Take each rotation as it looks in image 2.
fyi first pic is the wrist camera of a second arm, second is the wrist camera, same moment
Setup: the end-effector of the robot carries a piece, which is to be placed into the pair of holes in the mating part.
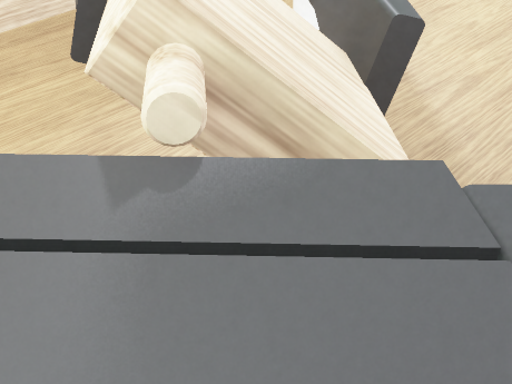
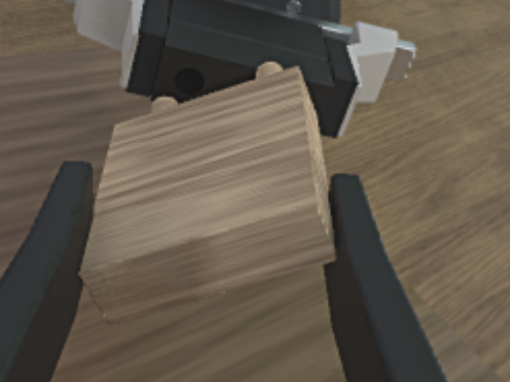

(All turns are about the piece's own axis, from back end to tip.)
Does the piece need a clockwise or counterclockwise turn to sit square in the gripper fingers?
Clockwise
